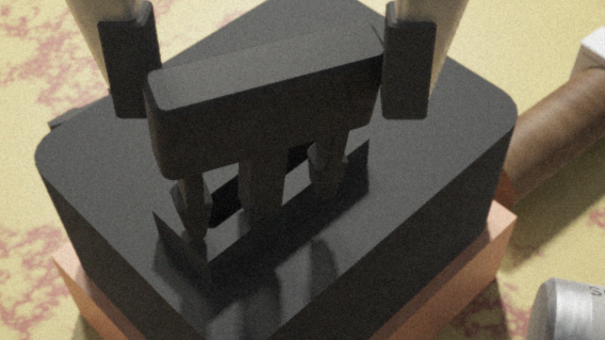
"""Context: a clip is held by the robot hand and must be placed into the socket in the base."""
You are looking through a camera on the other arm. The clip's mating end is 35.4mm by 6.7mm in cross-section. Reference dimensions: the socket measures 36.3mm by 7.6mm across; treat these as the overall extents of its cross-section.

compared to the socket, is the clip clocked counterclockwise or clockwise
clockwise
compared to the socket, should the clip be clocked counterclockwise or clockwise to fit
counterclockwise
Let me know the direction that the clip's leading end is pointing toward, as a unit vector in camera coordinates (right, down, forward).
[-0.09, 0.49, 0.86]
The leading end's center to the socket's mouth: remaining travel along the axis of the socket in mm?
1.4 mm
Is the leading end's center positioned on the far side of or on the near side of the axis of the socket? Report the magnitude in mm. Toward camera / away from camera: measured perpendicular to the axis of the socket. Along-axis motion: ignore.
9.8 mm to the near side
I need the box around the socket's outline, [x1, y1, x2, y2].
[188, 120, 335, 231]
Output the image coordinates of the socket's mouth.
(264, 172)
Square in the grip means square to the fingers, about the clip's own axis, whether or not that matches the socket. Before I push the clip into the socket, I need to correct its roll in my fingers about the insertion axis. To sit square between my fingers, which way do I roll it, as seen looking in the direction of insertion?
Clockwise
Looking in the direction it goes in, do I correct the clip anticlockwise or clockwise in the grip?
clockwise
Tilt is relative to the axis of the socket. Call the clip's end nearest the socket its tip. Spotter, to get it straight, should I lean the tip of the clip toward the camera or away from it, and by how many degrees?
Toward the camera, 8°
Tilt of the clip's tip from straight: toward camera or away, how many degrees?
Away, 8°
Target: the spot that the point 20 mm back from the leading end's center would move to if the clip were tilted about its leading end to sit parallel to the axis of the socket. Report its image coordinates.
(252, 141)
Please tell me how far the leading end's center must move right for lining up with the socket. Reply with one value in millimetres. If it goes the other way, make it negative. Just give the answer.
1.8
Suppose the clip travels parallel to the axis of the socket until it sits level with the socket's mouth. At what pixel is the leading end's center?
(259, 209)
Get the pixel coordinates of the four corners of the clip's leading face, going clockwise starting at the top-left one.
(180, 214), (323, 171), (335, 196), (190, 241)
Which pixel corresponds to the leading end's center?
(259, 205)
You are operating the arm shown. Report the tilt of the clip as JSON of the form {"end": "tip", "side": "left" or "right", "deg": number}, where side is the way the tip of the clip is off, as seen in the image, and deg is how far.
{"end": "tip", "side": "left", "deg": 5}
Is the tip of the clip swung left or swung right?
It's swung left.
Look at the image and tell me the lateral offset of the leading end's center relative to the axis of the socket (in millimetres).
9.9
